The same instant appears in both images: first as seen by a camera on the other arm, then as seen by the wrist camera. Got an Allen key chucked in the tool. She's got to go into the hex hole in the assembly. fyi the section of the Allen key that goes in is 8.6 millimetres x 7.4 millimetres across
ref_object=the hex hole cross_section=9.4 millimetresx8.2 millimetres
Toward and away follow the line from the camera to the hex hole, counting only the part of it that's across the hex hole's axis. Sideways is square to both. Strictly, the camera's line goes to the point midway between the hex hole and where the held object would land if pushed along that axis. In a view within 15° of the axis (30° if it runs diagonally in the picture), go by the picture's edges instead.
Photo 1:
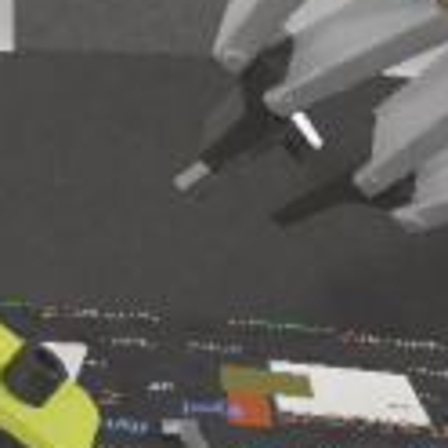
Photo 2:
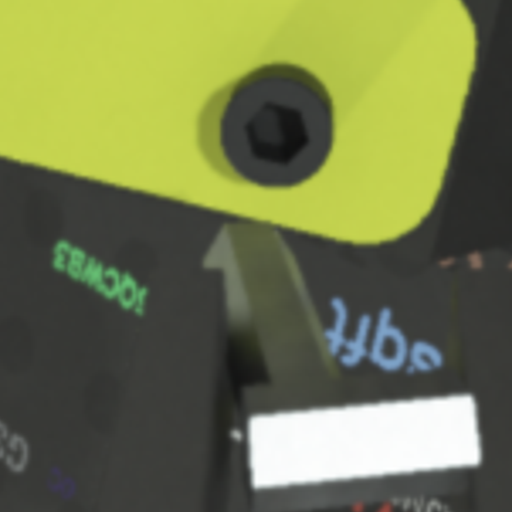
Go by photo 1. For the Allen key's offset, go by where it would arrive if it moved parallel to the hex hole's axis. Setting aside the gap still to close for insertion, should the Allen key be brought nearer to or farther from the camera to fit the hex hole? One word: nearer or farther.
nearer

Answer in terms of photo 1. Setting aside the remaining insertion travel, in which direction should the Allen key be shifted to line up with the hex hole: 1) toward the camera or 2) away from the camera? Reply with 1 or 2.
1

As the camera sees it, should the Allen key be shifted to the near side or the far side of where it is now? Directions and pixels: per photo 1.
the near side

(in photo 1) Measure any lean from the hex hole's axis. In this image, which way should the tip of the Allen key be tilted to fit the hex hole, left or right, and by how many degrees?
Right, 12 degrees

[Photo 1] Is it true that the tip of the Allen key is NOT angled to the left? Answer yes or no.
no

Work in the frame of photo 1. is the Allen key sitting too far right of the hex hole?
no
